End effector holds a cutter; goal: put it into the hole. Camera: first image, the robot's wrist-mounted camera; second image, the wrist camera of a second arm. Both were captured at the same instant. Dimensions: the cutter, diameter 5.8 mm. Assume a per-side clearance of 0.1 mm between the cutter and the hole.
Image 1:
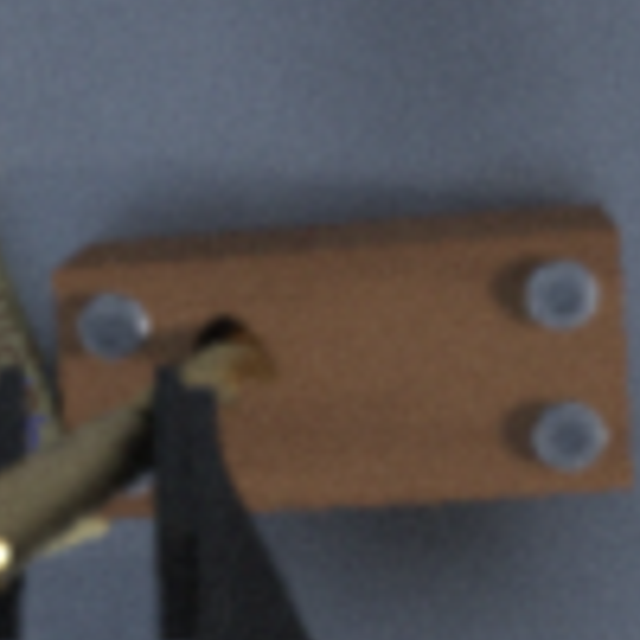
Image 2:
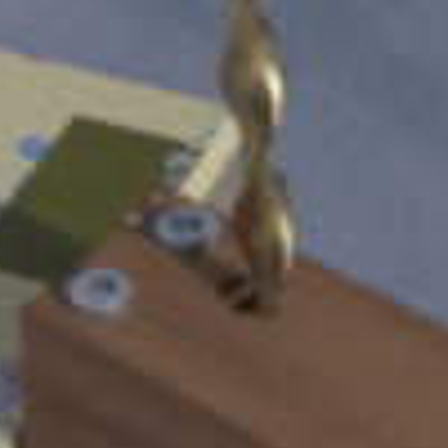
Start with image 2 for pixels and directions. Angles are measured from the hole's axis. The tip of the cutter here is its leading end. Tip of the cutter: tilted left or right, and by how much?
Right by 7°
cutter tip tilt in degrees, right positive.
7
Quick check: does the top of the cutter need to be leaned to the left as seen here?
No.
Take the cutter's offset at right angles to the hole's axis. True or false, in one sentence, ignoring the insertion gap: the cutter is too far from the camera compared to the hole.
False, it is not too far from the camera.
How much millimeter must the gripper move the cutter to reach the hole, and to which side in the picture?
1.9 mm to the left
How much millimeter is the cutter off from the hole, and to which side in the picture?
1.9 mm to the right
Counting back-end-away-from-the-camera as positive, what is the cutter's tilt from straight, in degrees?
6 degrees
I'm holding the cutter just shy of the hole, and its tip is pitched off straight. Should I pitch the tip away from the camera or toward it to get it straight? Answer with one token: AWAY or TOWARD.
AWAY
